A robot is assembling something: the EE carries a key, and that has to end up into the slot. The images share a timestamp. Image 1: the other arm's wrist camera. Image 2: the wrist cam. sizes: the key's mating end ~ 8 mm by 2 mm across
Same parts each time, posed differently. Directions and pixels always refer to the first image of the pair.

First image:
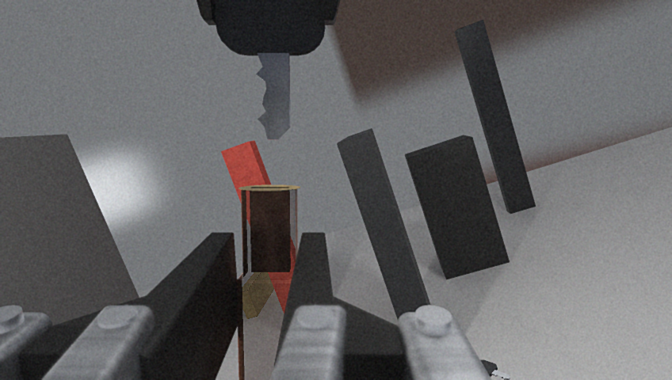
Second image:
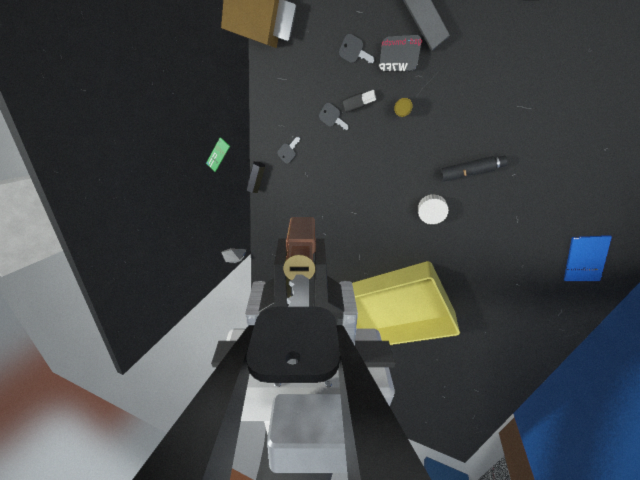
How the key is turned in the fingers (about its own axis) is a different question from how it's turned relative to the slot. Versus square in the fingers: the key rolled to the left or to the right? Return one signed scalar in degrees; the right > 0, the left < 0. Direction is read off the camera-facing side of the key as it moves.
0.0

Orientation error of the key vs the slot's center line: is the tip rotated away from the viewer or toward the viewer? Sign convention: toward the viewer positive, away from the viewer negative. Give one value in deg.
0.0

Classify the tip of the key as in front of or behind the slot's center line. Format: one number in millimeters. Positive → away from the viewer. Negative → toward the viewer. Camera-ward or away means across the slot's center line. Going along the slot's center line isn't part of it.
3

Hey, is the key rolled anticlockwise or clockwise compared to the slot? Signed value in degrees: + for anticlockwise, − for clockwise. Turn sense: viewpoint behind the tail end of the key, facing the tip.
0.0
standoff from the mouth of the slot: 11 mm

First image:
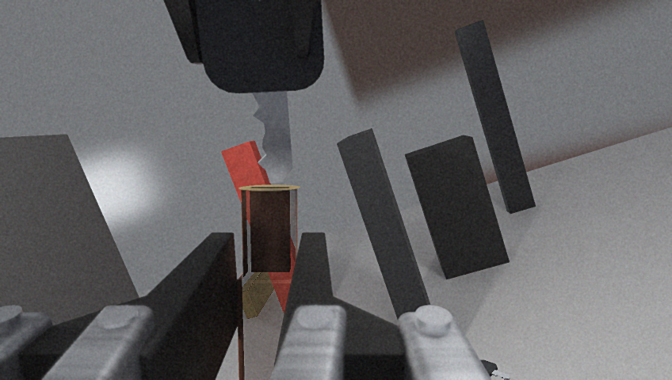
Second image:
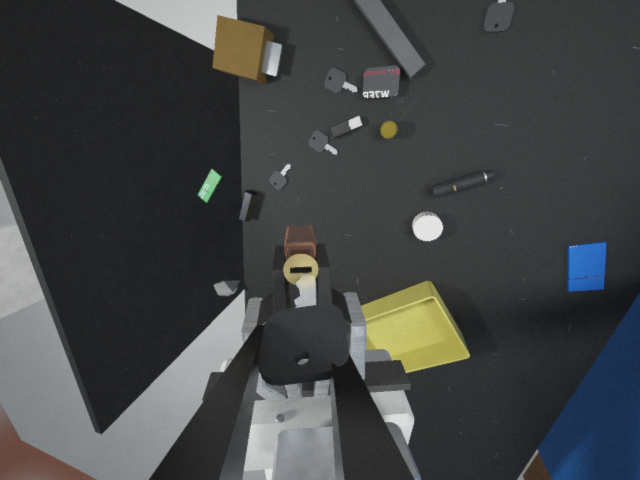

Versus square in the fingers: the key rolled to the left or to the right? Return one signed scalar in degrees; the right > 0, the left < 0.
10.6

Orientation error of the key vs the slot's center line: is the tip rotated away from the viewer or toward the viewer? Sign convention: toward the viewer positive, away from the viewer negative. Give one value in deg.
-7.2

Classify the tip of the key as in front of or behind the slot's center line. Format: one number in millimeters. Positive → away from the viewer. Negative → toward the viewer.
-3

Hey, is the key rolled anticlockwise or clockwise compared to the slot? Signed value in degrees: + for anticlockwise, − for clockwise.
8.6
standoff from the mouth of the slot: 1 mm

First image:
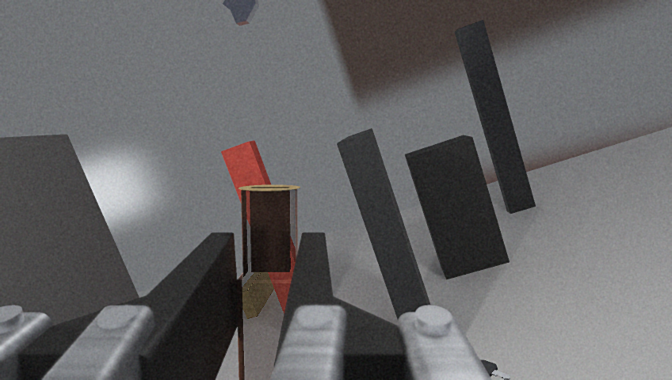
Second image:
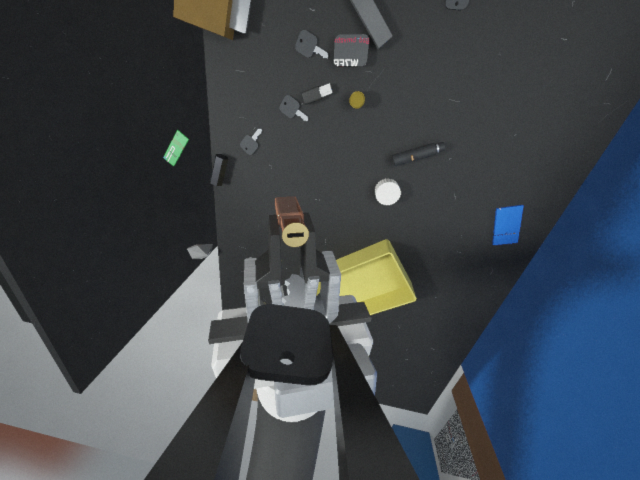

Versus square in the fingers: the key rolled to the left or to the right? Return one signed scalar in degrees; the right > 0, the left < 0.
-9.7

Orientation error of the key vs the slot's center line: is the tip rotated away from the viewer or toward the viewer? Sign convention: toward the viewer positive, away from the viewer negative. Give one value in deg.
3.1

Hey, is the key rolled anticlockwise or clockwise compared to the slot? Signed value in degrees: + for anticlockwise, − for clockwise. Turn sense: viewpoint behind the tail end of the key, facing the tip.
-9.7
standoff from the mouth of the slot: 36 mm

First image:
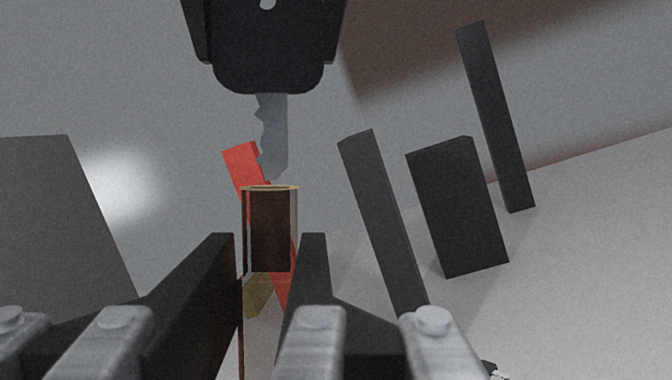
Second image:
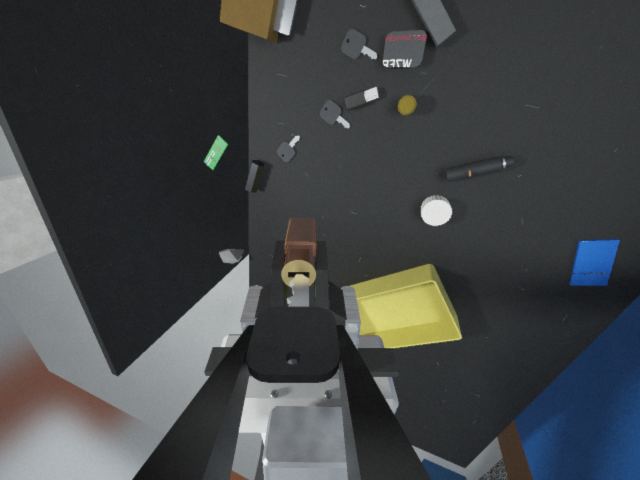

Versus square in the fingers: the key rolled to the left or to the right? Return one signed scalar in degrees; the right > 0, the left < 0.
-0.5

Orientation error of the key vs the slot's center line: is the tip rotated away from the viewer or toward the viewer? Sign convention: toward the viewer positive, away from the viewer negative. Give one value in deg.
0.0

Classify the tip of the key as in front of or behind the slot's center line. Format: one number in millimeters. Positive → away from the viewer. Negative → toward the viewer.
0

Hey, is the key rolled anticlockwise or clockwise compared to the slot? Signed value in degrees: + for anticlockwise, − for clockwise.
0.0
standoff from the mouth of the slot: 2 mm

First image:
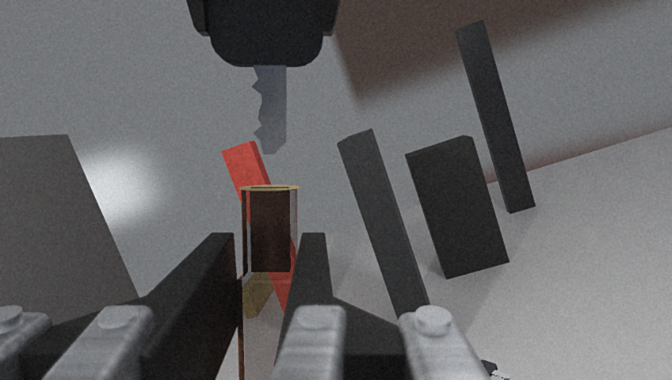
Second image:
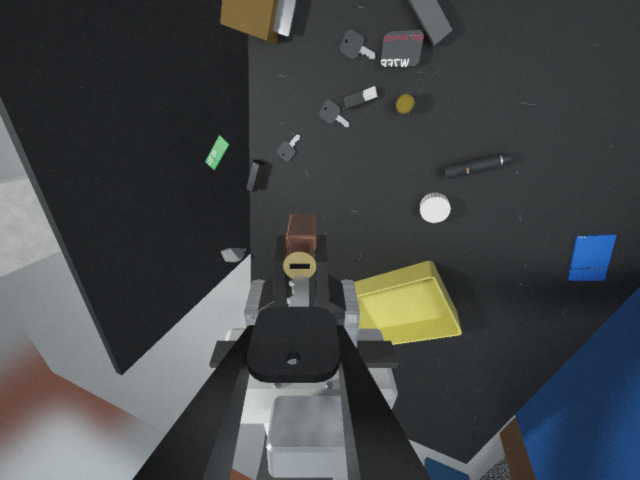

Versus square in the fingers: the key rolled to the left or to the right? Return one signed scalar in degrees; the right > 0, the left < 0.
0.0

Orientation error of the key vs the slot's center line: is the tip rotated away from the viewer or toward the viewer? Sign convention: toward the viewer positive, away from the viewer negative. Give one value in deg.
0.0

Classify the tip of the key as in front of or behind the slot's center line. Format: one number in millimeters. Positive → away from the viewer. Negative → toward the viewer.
0

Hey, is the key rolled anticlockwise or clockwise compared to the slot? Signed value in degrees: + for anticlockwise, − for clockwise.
0.0
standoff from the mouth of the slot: 8 mm

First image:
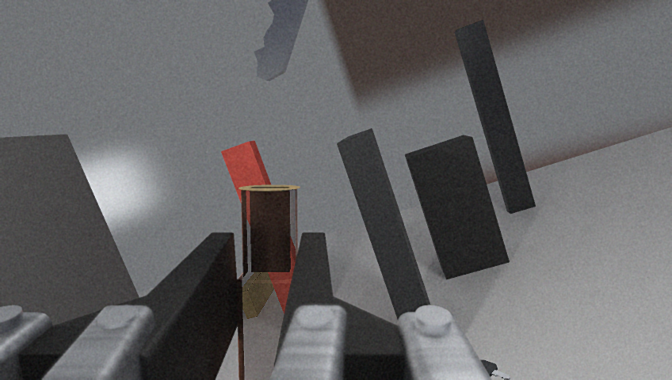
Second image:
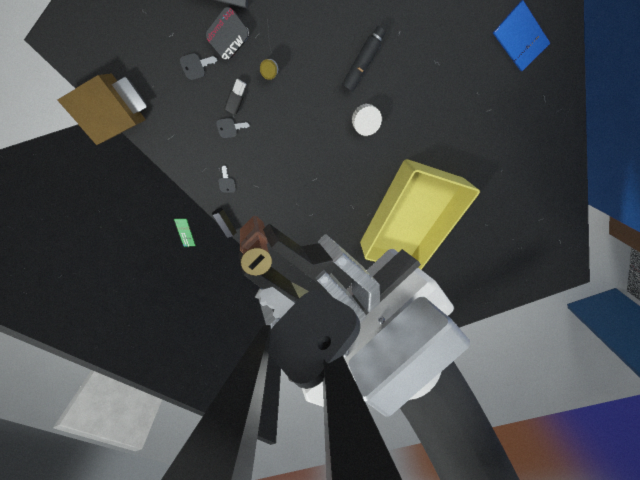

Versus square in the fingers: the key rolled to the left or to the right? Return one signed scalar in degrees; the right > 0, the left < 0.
33.9

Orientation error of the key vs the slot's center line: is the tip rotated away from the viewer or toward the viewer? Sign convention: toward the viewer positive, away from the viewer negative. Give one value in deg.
-13.6

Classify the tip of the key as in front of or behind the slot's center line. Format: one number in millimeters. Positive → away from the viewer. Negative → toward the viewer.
-2

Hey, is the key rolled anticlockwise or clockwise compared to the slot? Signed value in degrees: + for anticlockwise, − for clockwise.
-12.2
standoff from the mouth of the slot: 24 mm
